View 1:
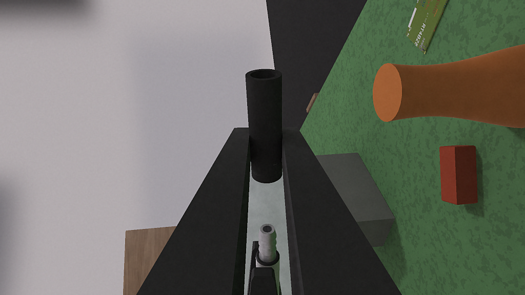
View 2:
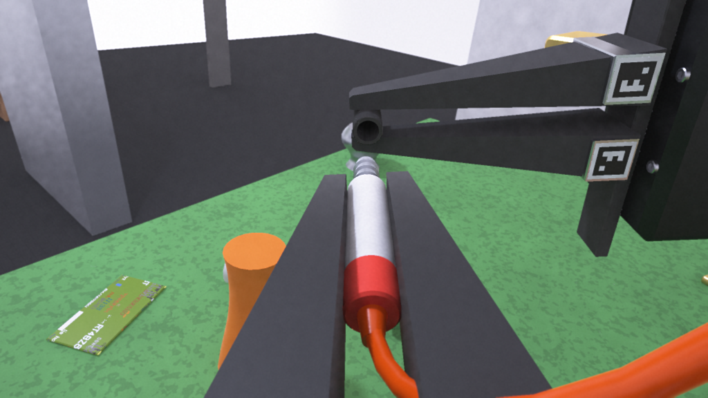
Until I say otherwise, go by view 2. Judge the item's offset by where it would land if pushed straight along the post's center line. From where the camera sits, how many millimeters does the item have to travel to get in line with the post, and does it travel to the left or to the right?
1.3 mm, to the left
